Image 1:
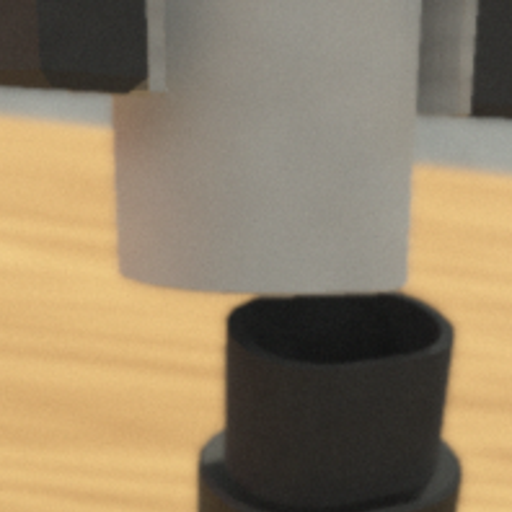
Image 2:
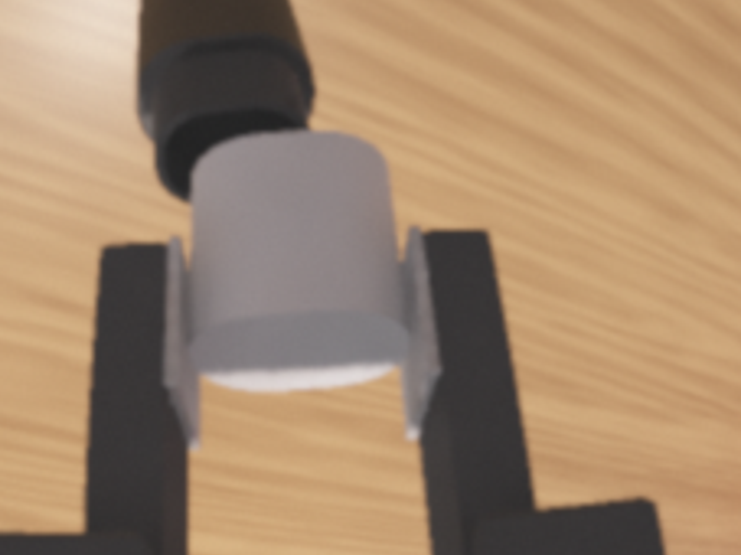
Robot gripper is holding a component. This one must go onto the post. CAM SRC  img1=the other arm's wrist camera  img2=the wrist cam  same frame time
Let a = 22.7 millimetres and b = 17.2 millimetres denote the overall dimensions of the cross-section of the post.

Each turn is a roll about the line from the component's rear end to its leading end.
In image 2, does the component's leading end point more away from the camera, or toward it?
away

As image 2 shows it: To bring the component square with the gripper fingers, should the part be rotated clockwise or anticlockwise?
clockwise

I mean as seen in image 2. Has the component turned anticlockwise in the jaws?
yes

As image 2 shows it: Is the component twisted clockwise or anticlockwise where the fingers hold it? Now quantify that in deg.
anticlockwise, 5 degrees
